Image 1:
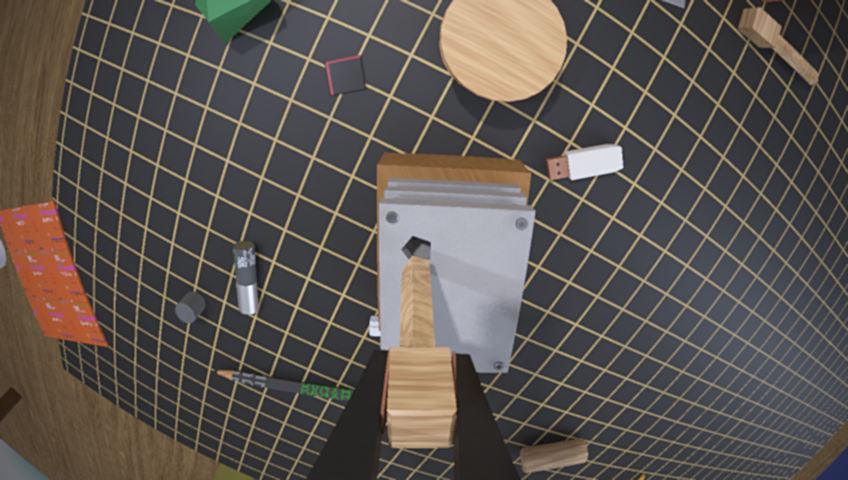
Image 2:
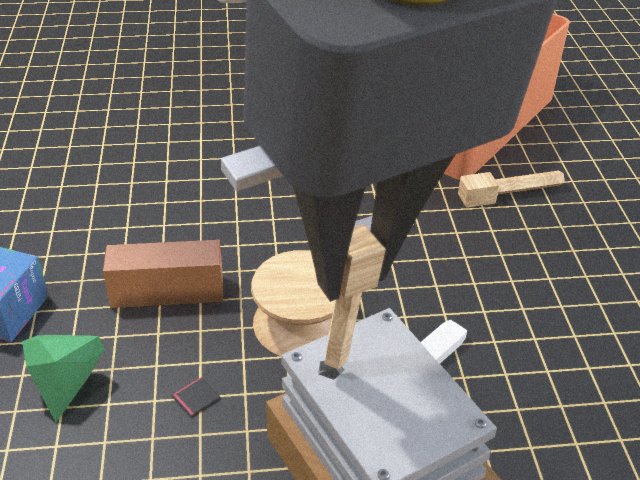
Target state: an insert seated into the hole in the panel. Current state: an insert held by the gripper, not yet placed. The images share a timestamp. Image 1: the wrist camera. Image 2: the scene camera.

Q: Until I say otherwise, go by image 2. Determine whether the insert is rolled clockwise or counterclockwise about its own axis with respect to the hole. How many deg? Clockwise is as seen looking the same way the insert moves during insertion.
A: 0 degrees
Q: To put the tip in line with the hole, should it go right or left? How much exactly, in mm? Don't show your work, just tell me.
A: 2.0 mm left
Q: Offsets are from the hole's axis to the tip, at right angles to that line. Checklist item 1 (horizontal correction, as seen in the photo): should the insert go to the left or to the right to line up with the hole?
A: Left
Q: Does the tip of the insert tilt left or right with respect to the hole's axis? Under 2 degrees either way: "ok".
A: left
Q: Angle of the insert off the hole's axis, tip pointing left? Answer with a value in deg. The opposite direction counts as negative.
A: +5
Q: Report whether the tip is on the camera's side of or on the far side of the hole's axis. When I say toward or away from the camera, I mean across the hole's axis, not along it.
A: camera's side
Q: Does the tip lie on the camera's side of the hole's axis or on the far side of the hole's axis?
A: camera's side
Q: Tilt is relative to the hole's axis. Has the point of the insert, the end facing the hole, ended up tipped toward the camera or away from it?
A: Away from it
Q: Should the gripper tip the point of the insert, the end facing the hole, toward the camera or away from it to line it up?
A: Toward the camera
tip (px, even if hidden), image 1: (416, 267)
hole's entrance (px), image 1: (417, 250)
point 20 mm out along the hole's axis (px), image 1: (415, 272)
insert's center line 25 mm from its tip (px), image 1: (417, 304)
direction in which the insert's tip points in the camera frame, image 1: [-0.03, -0.46, 0.89]
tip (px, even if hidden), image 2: (335, 360)
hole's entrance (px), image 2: (330, 368)
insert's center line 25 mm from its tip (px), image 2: (341, 326)
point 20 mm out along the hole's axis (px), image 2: (331, 341)
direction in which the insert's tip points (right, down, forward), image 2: [-0.11, 0.72, 0.68]
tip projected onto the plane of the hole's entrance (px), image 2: (334, 372)
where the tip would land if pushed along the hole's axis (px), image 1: (417, 256)
